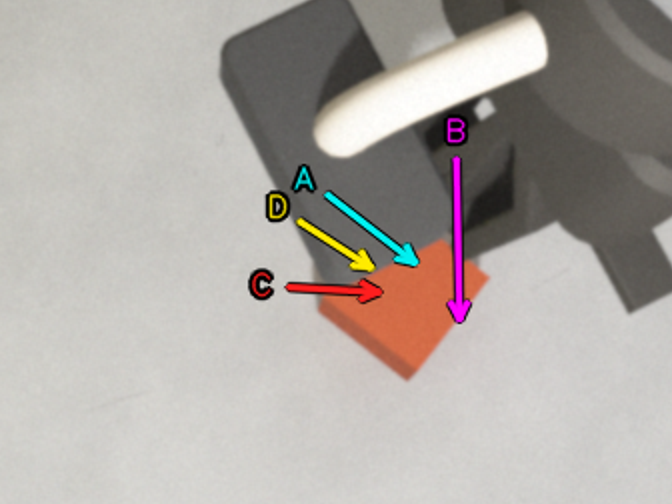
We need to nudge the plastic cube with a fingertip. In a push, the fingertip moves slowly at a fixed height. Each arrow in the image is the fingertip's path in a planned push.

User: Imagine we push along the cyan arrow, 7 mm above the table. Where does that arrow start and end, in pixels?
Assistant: From (327, 195) to (414, 262)

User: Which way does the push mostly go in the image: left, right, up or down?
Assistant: right

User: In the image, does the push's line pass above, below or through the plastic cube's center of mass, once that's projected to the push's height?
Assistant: Above it

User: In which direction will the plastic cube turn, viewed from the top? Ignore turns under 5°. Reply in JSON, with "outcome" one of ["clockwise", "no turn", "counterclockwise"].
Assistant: {"outcome": "clockwise"}
